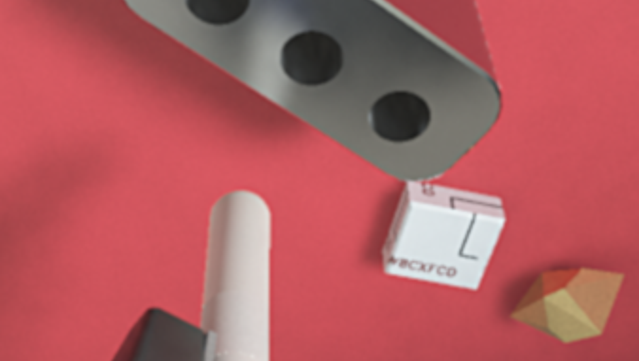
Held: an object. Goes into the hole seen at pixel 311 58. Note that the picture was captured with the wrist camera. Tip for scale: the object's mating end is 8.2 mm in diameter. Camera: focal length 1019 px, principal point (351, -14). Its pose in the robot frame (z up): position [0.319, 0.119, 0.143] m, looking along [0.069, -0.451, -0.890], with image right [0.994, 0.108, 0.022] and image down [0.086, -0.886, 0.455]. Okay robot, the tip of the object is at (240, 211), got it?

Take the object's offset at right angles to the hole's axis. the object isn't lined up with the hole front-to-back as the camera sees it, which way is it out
back, away from the camera
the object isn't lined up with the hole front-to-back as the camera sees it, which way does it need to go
forward, toward the camera
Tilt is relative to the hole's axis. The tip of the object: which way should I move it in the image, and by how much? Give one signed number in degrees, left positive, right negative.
-3°
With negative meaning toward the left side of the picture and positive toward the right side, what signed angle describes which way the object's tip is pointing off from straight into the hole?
-3°
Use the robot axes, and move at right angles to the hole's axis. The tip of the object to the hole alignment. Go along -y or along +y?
+y
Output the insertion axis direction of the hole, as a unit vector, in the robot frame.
[0.00, 0.00, -1.00]
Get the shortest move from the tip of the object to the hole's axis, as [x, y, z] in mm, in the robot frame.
[8.1, 20.9, 0.0]
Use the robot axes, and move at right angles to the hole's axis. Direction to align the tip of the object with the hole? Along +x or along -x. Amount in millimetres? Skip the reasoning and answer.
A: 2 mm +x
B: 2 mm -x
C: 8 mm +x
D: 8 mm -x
C
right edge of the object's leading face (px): (266, 212)
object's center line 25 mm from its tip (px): (233, 348)
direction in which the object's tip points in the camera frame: [-0.07, -0.46, 0.89]
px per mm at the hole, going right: 7.2
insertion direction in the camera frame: [-0.02, -0.46, 0.89]
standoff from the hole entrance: 8 mm
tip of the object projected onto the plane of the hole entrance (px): (244, 174)
